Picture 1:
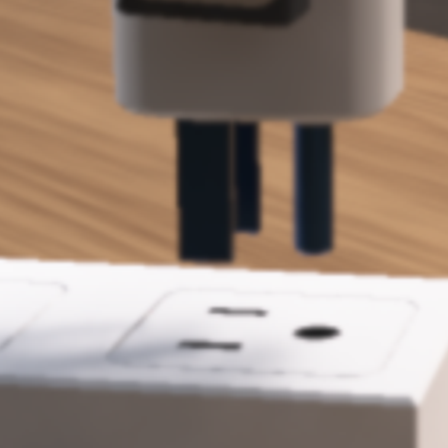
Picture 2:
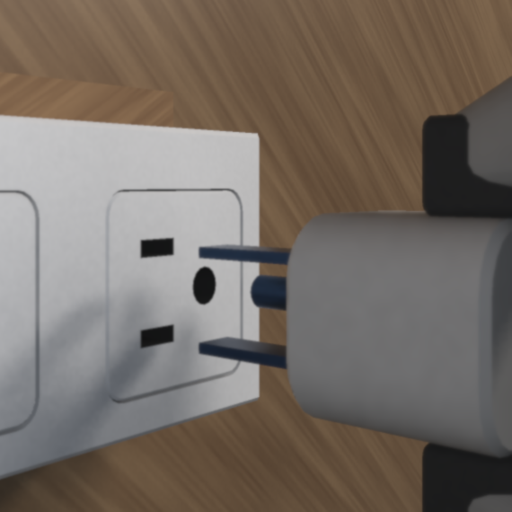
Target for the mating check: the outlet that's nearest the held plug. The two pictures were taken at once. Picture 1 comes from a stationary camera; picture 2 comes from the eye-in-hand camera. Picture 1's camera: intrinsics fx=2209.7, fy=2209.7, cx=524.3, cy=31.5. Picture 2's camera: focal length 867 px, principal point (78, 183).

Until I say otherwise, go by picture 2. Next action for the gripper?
It's lined up and straight, so slide it straight in.
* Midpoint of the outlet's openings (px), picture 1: (267, 330)
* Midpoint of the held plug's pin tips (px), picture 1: (264, 249)
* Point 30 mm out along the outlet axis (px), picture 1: (264, 78)
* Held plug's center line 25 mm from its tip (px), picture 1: (261, 37)
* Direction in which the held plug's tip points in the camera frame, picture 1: [-0.01, 0.98, 0.18]
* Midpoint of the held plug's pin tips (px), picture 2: (233, 294)
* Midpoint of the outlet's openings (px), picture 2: (180, 288)
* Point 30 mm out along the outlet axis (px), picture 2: (371, 310)
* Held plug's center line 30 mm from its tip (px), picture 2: (449, 318)
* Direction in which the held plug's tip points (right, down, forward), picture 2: [-0.70, 0.00, 0.72]
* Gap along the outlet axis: 9.7 mm
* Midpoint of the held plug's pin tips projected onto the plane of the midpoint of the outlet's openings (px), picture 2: (179, 288)
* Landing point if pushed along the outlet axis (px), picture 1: (265, 329)

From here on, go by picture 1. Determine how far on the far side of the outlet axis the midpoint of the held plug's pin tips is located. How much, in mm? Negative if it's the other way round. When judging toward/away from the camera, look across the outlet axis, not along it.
+0.1

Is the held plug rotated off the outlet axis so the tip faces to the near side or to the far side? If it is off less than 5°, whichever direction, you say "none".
none
